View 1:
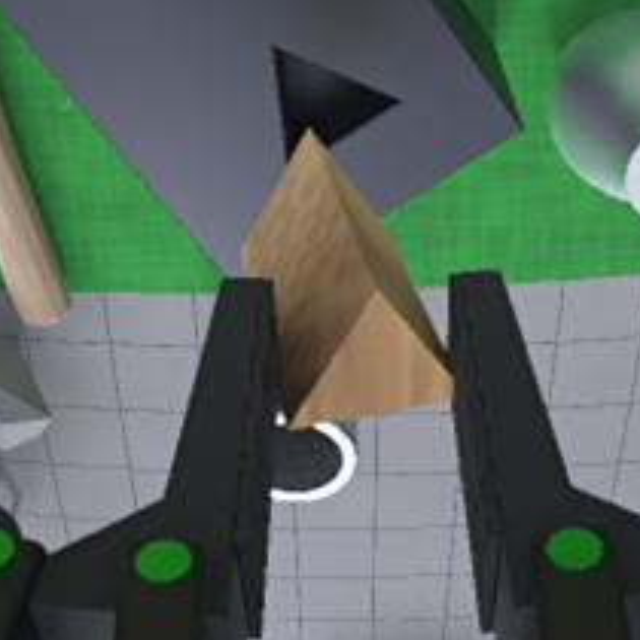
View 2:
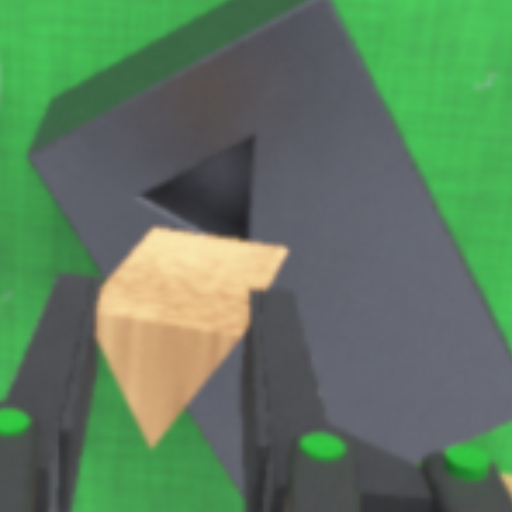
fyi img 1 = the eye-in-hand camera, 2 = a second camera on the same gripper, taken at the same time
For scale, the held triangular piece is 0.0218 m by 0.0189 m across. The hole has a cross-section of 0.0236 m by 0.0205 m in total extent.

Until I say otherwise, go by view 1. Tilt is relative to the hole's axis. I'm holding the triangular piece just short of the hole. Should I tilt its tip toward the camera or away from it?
Away from the camera.
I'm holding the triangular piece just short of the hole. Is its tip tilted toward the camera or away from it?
Toward the camera.
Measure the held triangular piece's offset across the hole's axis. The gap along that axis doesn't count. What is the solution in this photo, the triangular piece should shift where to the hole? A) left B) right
B
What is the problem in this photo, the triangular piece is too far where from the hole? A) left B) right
A
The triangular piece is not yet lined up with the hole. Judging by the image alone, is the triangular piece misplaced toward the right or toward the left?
Toward the left
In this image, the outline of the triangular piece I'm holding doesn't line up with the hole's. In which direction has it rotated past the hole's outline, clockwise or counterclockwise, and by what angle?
Clockwise, 33°.
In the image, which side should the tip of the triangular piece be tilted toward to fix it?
Right
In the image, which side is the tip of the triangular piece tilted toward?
Left
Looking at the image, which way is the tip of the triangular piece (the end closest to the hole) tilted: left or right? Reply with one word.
left
